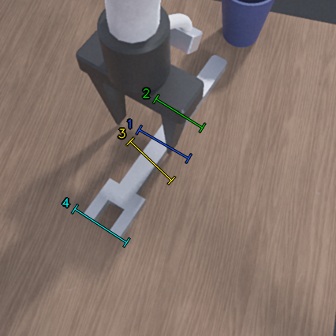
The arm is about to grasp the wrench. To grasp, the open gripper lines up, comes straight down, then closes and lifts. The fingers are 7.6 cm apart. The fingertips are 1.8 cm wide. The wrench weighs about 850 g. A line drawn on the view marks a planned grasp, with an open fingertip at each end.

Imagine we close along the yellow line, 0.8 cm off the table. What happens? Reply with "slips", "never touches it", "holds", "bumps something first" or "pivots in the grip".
pivots in the grip
